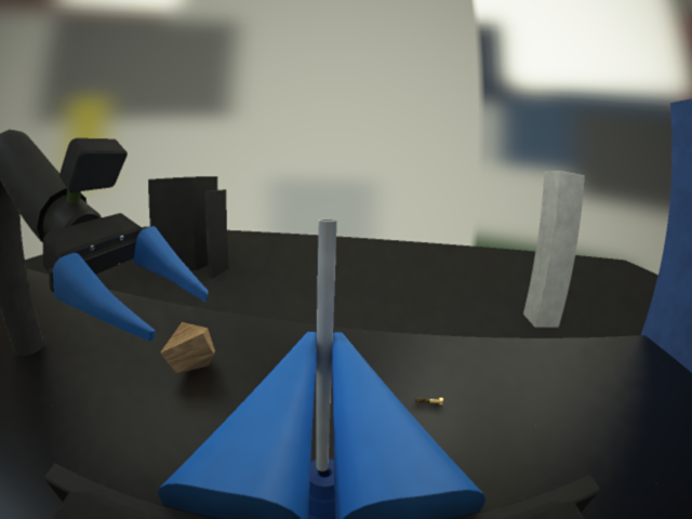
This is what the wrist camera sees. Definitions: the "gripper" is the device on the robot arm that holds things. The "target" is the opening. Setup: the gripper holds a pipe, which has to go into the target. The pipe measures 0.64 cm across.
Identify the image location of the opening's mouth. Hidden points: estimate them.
[324, 471]
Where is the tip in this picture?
[322, 466]
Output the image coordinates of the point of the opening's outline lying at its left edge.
[318, 471]
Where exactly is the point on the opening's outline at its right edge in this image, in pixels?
[330, 472]
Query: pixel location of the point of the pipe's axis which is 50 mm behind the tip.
[323, 399]
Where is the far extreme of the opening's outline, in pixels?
[324, 467]
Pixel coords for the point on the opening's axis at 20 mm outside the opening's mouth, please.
[325, 449]
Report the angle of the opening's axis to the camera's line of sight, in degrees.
37°
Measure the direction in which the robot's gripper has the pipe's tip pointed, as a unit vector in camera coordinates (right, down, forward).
[-0.03, 0.97, 0.24]
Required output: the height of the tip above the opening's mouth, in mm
4.1 mm
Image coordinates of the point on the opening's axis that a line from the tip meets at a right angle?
[324, 467]
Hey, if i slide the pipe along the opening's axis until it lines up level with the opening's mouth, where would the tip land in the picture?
[322, 470]
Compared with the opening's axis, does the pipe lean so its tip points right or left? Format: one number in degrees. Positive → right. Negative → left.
0
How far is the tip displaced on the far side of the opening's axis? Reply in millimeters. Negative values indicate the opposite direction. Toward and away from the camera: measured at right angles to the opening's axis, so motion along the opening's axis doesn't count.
0.8
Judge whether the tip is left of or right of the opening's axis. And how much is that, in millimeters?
Left, 1.3 mm
